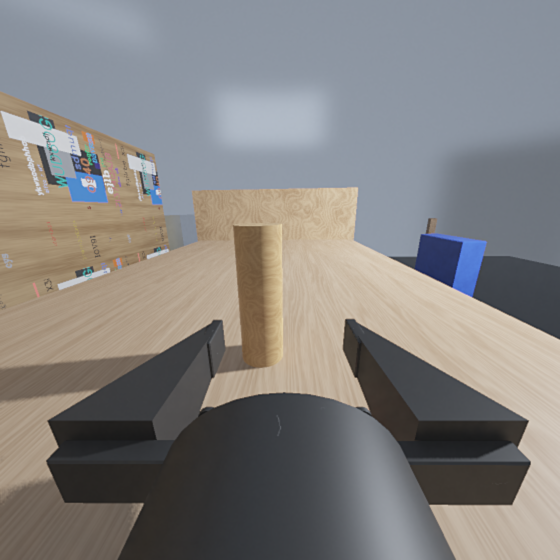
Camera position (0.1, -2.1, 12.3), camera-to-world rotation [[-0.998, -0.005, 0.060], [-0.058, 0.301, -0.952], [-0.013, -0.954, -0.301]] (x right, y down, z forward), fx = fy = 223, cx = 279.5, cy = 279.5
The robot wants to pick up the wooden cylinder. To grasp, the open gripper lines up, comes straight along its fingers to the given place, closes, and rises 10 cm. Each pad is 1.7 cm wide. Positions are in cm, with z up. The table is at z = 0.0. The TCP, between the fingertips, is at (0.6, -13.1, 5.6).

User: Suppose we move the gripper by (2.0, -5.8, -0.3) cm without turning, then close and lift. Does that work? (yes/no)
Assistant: yes

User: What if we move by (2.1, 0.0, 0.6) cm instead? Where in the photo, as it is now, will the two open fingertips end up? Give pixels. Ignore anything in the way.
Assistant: (186, 325) and (305, 324)

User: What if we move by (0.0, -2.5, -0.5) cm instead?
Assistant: (236, 321) and (334, 320)
